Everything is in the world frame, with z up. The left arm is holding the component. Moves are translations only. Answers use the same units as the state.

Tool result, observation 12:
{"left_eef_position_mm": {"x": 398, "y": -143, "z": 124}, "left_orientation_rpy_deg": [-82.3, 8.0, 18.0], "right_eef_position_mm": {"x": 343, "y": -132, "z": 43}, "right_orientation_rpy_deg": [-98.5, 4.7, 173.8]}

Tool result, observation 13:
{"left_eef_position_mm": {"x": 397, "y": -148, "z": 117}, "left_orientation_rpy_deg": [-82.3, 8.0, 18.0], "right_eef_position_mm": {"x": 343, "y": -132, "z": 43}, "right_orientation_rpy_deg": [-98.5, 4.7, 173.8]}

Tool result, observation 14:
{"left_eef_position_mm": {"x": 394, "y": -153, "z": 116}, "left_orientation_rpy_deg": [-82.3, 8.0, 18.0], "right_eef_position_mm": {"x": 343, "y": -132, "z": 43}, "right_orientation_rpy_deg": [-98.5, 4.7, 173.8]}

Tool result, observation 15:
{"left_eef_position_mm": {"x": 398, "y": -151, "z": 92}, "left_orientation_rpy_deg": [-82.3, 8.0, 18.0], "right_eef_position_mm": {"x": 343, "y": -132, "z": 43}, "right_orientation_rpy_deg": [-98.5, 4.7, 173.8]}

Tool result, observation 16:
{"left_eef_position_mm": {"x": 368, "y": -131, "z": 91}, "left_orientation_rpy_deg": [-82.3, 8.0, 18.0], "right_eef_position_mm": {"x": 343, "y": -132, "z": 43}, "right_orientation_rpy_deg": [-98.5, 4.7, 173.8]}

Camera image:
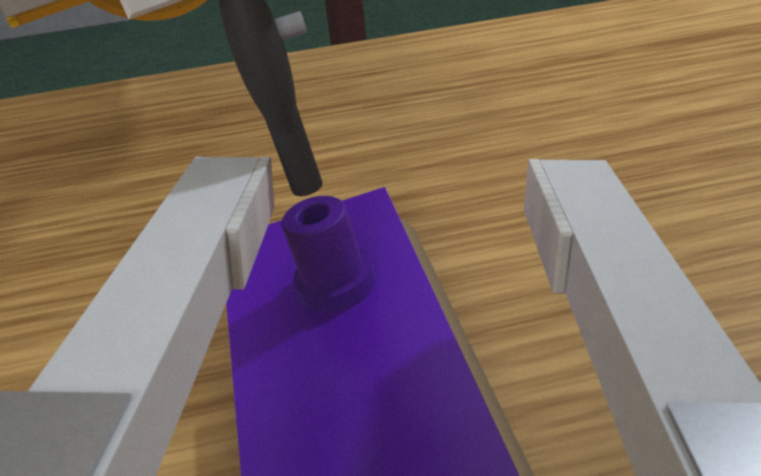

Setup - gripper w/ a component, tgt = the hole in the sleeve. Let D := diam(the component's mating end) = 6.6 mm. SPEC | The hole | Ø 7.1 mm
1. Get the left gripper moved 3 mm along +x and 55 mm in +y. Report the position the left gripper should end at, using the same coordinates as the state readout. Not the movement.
{"x": 371, "y": -76, "z": 91}
